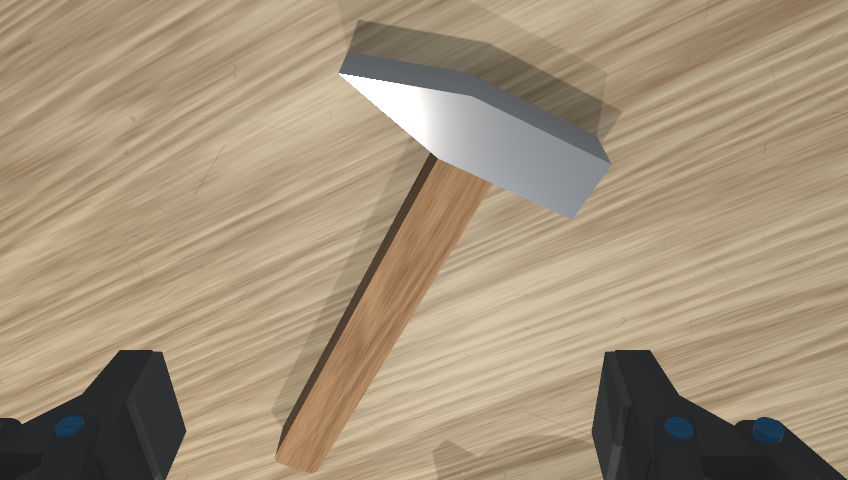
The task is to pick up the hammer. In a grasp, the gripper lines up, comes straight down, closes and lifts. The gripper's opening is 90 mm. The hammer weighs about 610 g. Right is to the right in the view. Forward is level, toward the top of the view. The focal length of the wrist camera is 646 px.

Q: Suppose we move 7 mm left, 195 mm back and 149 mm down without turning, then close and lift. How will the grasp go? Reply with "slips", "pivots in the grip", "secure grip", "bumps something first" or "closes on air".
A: bumps something first
